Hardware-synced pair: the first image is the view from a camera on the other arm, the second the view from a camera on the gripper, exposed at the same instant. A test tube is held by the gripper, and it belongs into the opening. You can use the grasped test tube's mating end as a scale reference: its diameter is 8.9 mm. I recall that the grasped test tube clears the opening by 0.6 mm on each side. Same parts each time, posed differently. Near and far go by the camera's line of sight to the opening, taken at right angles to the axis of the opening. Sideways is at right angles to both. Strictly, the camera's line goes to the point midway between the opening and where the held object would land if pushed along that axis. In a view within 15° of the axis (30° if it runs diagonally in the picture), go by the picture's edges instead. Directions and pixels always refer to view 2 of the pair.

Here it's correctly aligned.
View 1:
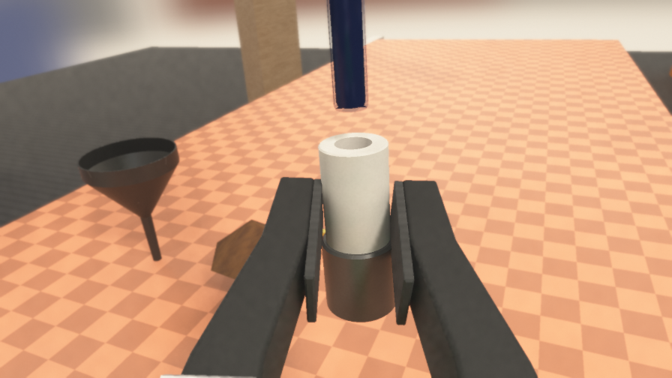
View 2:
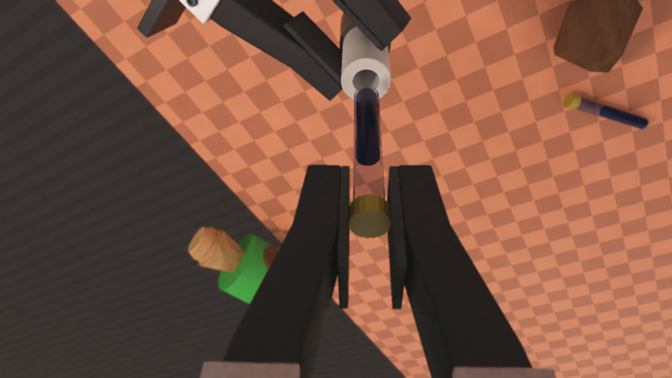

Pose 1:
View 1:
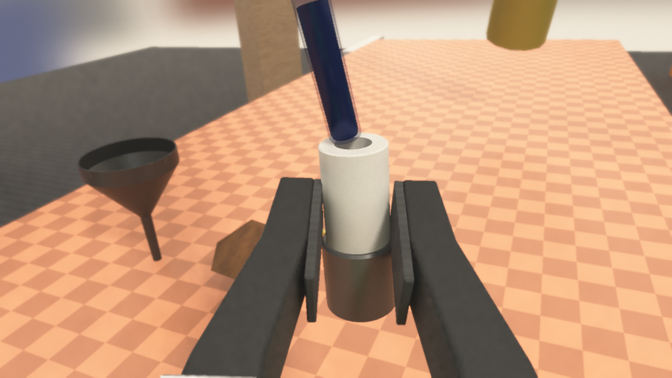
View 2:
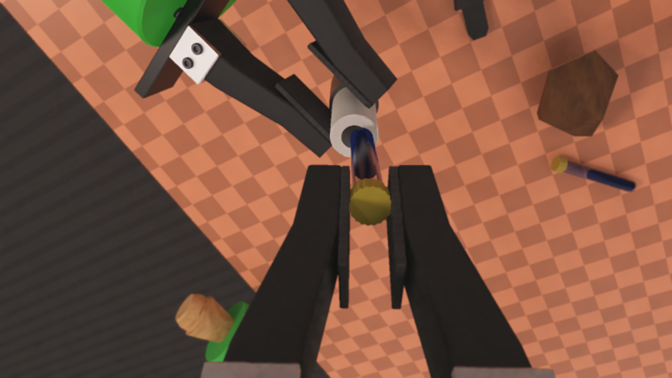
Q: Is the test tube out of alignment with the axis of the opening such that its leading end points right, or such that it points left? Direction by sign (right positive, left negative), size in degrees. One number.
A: -1.2
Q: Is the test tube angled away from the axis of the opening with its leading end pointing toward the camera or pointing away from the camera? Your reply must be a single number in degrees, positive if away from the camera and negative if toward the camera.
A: 12.1
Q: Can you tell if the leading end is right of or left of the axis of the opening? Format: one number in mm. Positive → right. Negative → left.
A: 3
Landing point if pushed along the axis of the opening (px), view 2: (361, 137)

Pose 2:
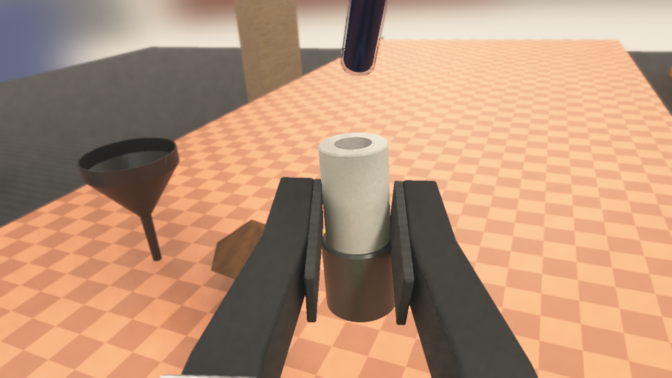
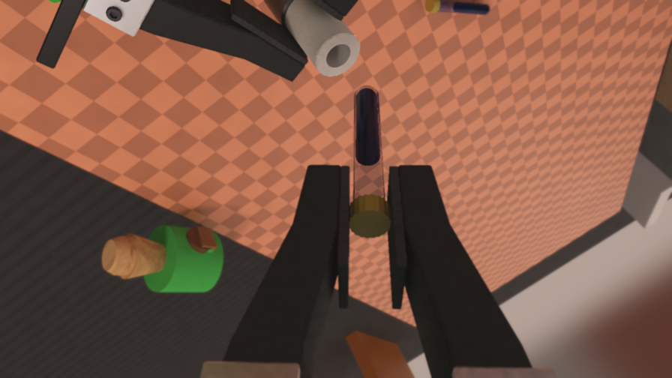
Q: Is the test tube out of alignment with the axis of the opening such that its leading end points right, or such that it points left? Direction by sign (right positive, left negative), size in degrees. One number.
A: 18.3
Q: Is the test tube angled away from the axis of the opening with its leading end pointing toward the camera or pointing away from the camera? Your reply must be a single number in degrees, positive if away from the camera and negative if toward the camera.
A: 24.6
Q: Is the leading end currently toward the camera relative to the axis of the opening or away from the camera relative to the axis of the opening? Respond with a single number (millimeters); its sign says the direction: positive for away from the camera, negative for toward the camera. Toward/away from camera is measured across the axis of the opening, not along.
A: 4
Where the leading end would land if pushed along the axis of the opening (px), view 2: (342, 63)

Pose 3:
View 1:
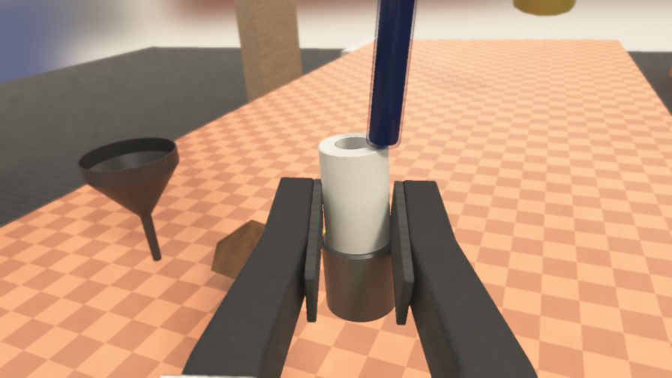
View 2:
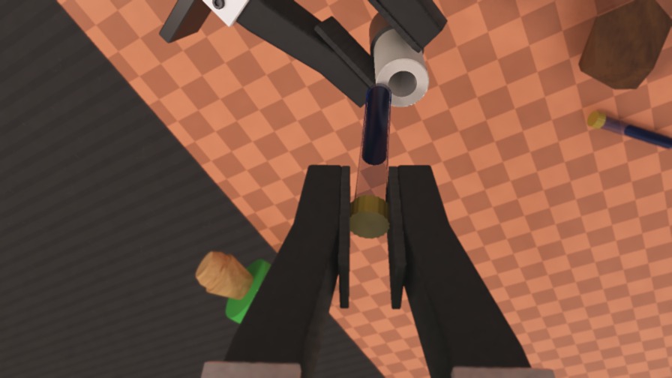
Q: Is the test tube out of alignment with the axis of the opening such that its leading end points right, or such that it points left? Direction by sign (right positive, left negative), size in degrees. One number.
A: 5.3
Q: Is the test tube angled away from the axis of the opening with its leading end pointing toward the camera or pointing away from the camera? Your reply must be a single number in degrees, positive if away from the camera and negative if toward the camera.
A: -4.6
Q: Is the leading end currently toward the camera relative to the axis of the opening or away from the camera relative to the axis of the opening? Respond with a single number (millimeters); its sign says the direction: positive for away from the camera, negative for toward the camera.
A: 2
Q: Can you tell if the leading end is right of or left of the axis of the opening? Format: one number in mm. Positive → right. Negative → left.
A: -8
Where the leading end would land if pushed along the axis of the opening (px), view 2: (379, 92)

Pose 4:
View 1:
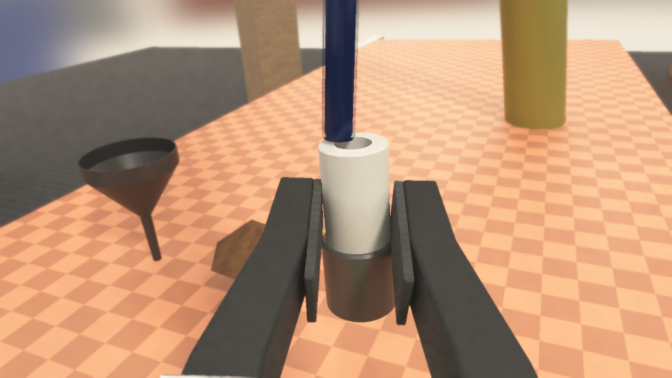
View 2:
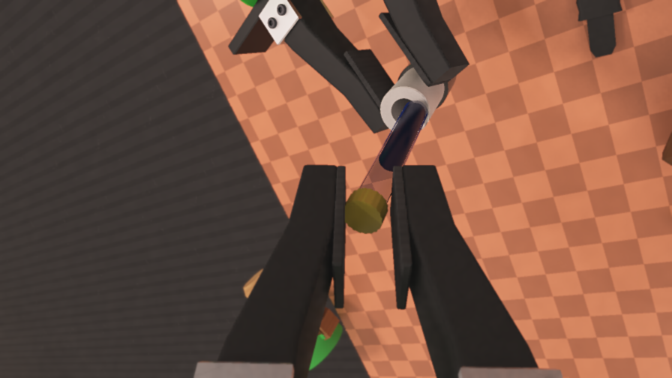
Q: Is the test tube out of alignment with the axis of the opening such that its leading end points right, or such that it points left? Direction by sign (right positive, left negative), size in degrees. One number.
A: -0.6
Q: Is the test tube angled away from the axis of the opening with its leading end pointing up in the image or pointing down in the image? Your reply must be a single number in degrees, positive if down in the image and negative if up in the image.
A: -6.7
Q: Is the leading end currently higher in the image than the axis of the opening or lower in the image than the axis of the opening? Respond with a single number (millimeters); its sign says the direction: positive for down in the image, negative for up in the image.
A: -1
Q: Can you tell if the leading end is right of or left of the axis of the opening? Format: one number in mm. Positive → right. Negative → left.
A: 4
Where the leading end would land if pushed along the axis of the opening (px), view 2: (416, 110)

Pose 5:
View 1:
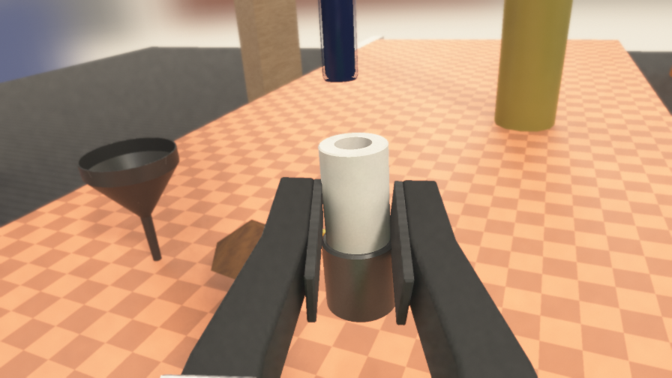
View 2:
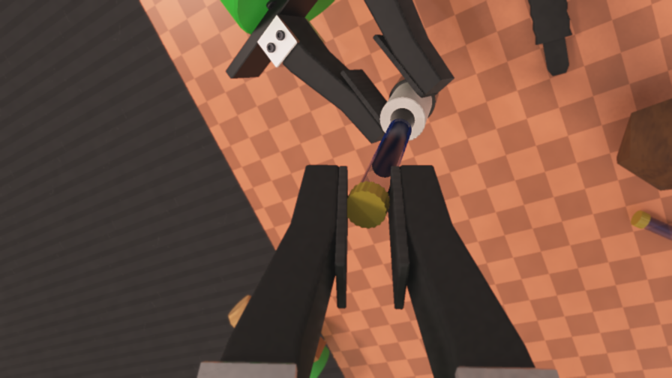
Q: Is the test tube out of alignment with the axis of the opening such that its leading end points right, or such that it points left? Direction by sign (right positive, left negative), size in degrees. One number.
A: -1.0
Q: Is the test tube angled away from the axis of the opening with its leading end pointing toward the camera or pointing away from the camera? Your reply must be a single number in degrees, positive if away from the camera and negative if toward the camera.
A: -1.2
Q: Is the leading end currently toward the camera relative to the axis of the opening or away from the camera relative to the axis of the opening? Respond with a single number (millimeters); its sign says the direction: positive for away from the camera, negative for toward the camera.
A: -2
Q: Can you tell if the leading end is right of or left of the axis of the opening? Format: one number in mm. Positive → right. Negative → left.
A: 1
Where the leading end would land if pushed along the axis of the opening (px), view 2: (406, 116)
